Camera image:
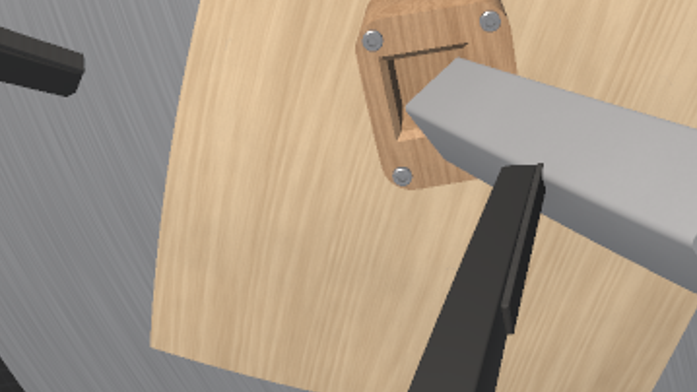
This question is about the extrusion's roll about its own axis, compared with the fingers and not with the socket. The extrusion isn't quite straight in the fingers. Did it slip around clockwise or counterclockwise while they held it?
It slipped around counterclockwise, 34 degrees.
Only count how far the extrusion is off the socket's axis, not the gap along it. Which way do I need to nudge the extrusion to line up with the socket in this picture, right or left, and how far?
Left, 5.4 mm
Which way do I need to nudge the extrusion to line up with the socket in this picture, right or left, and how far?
Left, 5.4 mm
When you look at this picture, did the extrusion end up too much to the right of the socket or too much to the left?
right
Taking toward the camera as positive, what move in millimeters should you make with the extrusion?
-1.6 mm
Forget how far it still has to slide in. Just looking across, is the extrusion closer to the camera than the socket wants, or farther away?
closer
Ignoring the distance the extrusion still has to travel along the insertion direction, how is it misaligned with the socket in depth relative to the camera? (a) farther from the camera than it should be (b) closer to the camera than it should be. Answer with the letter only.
b
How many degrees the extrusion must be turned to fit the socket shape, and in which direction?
25° clockwise
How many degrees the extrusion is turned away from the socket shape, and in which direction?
25° counterclockwise
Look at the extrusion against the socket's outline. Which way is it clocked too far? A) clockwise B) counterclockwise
B
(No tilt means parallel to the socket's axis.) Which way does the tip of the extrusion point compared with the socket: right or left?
Left
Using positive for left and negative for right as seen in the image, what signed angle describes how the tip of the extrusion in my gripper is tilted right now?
25°
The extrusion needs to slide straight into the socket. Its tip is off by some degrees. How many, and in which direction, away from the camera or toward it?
8 degrees, away from the camera.
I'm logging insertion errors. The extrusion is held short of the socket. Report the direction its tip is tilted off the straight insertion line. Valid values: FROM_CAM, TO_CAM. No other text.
FROM_CAM
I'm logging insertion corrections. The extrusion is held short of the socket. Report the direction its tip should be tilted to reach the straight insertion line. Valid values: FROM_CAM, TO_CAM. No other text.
TO_CAM
